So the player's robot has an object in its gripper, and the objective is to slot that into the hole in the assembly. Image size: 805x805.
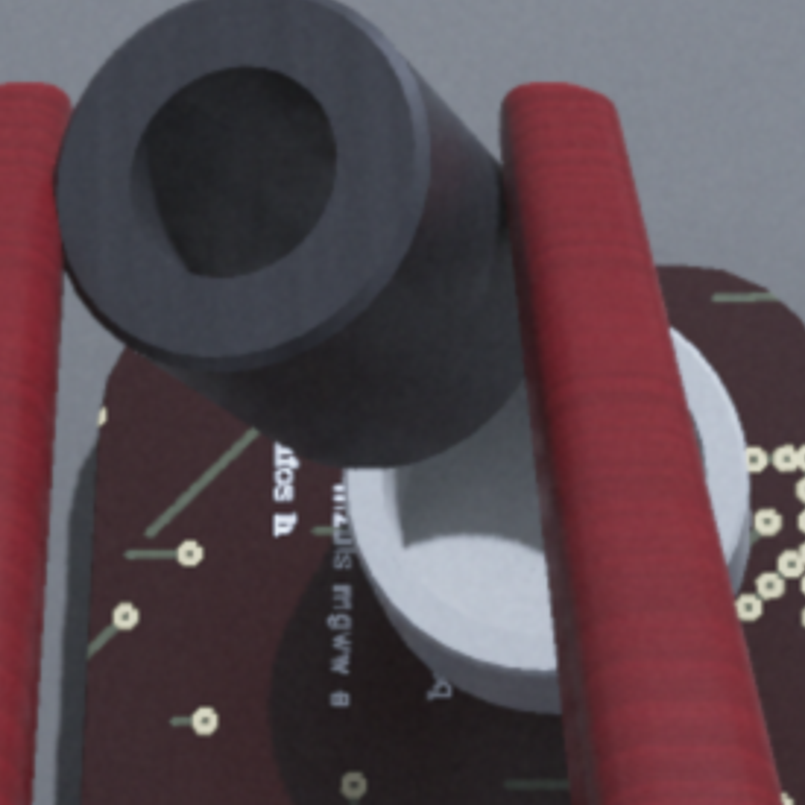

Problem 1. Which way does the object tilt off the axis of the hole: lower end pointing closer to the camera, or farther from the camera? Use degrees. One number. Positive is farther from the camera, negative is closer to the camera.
0
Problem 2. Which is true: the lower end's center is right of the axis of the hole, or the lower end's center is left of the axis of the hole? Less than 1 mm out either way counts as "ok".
Left
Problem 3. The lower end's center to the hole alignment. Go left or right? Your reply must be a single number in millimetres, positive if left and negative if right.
-7
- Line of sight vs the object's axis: 25°
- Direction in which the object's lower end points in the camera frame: [0.36, 0.30, 0.88]
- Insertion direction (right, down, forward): [0.18, 0.37, 0.91]
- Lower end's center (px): (377, 294)
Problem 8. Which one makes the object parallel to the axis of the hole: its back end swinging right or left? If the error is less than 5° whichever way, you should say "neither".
Right
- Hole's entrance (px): (542, 475)
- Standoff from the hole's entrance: 28 mm
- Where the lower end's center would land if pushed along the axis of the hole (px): (427, 428)
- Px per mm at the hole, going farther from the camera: 13.7
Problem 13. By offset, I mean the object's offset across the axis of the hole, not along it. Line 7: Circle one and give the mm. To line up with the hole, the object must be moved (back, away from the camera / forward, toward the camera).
Forward, toward the camera, 6 mm
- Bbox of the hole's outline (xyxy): [383, 323, 705, 633]
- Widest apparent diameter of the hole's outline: 325 px
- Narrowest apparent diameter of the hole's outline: 309 px
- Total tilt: 12°
